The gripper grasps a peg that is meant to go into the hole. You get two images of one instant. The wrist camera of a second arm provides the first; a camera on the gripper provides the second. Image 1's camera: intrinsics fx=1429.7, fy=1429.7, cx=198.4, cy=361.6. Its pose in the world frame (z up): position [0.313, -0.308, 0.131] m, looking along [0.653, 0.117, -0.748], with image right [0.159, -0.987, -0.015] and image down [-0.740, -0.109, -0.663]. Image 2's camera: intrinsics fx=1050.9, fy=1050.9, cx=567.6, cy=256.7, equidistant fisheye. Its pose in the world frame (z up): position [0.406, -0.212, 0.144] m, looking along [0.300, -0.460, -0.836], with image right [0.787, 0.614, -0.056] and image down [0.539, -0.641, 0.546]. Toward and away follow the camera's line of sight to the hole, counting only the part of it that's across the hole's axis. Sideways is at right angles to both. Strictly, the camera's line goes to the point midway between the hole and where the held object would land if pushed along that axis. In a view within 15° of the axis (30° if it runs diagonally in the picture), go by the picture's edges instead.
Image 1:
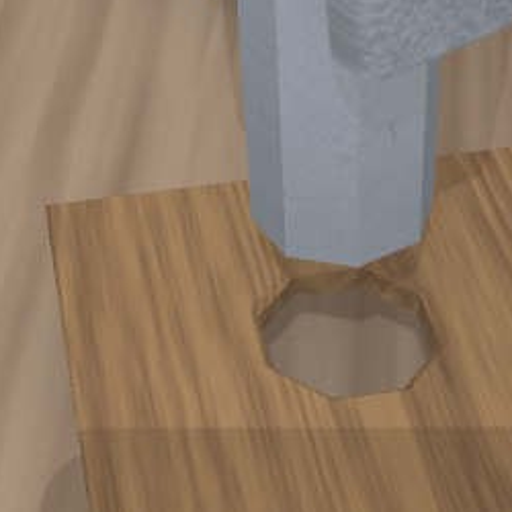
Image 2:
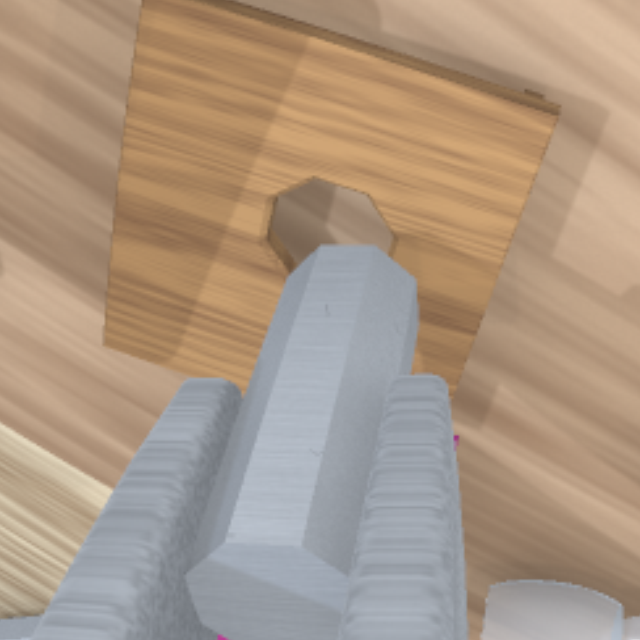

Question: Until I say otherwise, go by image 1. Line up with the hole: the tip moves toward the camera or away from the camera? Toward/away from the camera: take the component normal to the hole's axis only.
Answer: toward
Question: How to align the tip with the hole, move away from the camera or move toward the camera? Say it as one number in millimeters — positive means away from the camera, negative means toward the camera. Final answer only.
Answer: -6.9
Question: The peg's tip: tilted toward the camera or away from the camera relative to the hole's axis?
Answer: toward
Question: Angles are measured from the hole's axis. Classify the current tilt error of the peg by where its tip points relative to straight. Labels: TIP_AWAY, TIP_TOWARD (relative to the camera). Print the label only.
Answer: TIP_TOWARD
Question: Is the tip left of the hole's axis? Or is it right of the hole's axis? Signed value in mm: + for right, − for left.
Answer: -1.7
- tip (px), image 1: (342, 206)
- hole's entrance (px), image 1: (348, 324)
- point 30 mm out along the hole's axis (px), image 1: (367, 112)
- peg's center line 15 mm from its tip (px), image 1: (341, 92)
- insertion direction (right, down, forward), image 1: [0.02, 0.66, 0.75]
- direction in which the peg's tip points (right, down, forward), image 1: [0.08, 0.70, 0.71]
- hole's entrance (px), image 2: (326, 241)
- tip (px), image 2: (353, 300)
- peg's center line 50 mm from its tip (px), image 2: (287, 562)
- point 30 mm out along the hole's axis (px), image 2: (271, 365)
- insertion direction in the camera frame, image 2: [0.06, -0.55, 0.84]
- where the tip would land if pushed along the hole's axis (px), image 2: (370, 257)
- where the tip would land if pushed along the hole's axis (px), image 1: (336, 280)
